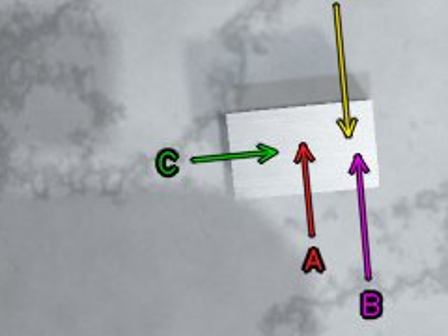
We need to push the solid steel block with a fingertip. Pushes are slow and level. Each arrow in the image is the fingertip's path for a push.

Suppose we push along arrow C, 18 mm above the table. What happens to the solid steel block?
It slides along with almost no turn.
